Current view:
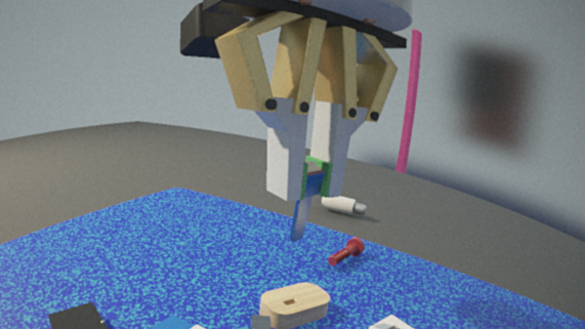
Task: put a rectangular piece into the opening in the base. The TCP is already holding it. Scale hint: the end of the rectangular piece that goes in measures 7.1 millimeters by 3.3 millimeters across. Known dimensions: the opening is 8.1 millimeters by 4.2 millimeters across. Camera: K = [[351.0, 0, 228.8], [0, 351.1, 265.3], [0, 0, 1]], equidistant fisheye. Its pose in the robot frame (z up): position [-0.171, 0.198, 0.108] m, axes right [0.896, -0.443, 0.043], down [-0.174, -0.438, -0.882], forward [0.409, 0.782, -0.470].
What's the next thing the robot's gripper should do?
Tilt the rectangular piece's upper end 3 deg left and 20 deg to the far side, pivoting on its tip. Twist it 2 deg counterclockwise, as seen from its upper end. Shift the rectangular piece 1.9 mm right and 2.3 mm to the near side. Then slide it straight in.

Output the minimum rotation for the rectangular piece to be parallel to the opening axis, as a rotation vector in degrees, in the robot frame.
[-18, 11, 0]

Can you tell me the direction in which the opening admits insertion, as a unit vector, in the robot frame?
[0.00, 0.00, -1.00]

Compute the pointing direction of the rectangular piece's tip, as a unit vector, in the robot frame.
[0.18, 0.30, -0.94]

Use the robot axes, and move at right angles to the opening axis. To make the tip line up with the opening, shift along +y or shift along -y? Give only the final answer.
-y

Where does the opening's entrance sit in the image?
(290,301)

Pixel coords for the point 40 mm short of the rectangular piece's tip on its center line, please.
(308,175)

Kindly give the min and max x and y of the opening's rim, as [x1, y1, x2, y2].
[282, 298, 298, 305]

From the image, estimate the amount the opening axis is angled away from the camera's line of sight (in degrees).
57 deg

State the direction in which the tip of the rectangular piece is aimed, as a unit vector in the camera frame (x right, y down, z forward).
[-0.01, 0.66, 0.75]

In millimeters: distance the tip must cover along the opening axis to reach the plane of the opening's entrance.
38.2 mm

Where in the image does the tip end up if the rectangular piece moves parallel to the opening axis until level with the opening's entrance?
(287,299)
